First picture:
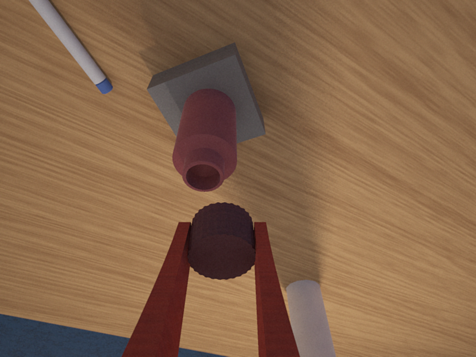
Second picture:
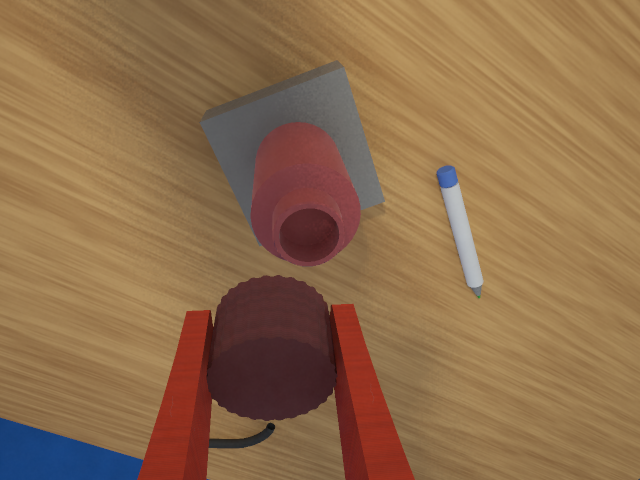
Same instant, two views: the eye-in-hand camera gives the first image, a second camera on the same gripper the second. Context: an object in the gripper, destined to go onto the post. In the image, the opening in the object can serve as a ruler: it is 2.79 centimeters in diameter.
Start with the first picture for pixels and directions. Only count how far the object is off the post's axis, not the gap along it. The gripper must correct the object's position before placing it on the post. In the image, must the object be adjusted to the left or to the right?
To the left

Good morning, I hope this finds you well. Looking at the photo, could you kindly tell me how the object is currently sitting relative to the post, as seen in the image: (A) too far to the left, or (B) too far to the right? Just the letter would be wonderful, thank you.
B

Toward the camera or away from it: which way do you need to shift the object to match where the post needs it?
Away

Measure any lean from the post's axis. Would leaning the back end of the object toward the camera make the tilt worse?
Yes

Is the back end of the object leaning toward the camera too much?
Yes

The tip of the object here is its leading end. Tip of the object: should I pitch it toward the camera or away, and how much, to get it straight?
Toward, 7°
